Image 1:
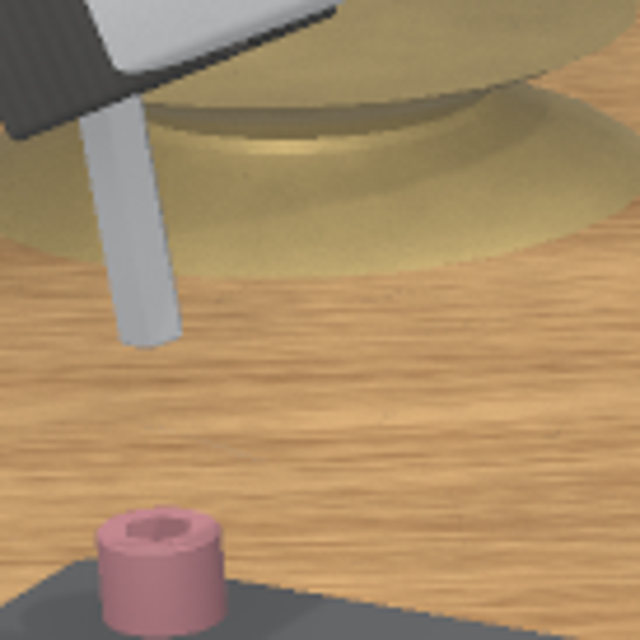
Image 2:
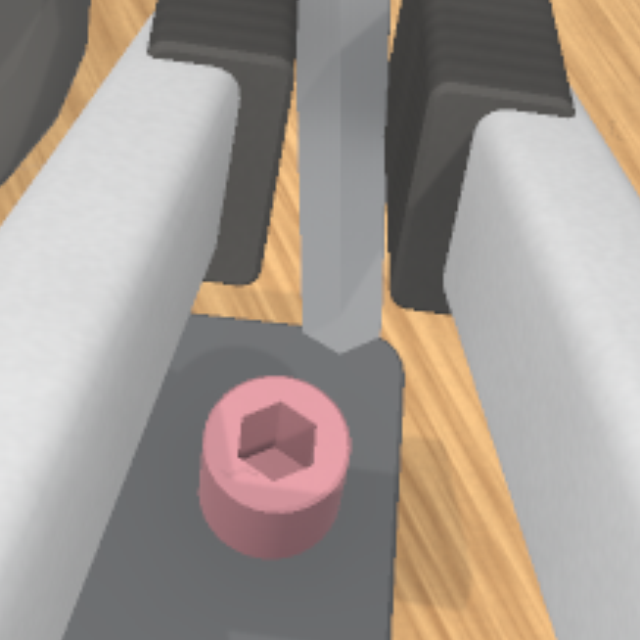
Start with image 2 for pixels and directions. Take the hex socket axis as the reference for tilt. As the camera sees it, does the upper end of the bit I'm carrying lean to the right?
No
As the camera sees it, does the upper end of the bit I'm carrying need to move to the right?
Yes
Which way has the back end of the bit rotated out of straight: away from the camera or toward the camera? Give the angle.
Away from the camera, 2°
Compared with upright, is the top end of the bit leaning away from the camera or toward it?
away
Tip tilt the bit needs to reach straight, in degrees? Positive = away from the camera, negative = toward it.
+2°
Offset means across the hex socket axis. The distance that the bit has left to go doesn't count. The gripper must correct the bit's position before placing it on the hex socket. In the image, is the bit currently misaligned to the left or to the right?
To the right
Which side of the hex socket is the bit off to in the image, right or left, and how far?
Right, 4.4 mm
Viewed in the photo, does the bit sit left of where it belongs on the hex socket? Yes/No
No
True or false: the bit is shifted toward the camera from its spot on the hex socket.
False
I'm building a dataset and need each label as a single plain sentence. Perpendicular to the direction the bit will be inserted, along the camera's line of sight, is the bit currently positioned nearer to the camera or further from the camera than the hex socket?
It is positioned further from the camera.
